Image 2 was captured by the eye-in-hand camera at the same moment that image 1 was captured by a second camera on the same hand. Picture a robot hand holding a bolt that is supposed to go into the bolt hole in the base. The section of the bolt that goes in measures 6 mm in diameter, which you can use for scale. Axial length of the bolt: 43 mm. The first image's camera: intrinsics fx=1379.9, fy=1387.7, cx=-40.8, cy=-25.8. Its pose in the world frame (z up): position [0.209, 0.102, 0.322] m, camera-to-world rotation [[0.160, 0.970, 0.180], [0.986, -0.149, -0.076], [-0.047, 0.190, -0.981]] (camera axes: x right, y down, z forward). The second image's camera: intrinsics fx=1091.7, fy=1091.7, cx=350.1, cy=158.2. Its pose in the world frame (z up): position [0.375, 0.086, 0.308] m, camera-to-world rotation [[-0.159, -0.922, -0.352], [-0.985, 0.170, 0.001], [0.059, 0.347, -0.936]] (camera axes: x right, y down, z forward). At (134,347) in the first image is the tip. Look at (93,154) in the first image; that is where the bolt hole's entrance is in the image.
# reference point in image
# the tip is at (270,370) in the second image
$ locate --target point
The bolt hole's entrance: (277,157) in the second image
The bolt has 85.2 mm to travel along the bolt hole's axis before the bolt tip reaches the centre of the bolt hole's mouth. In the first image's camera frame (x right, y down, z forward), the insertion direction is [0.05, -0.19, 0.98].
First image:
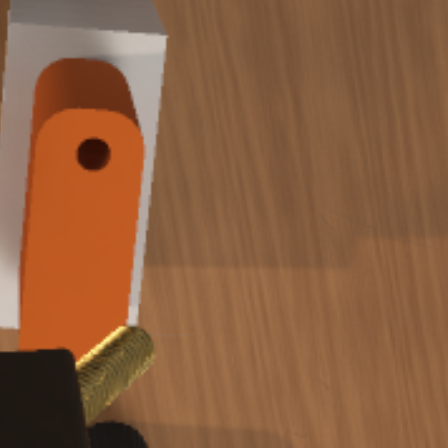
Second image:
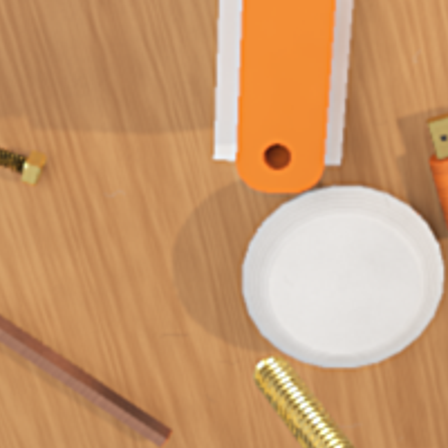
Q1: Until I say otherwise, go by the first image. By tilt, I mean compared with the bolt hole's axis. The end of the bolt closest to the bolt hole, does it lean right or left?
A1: It leans right.
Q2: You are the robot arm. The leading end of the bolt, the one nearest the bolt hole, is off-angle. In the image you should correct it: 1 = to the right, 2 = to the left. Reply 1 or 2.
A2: 2
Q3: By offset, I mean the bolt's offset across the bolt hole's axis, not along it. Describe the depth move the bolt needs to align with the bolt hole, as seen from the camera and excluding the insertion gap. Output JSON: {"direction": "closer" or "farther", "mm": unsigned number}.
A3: {"direction": "farther", "mm": 3}
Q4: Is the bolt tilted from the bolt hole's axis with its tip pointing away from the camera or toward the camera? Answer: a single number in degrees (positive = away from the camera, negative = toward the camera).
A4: 10.6
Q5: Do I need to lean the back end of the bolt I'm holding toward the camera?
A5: No.
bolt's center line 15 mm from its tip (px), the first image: (87,387)
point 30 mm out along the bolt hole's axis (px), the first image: (102,213)
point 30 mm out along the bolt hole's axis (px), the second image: (276,209)
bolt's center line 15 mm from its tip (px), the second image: (314,428)
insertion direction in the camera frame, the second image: [-0.06, -0.35, 0.94]
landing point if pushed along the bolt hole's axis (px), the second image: (274,171)
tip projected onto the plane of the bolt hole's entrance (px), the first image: (98,136)
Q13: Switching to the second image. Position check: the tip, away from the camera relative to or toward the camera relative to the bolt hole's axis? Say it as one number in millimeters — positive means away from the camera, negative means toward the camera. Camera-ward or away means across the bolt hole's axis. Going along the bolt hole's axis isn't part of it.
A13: 3
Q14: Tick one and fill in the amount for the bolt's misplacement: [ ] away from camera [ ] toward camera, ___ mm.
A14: Away from camera, 3 mm
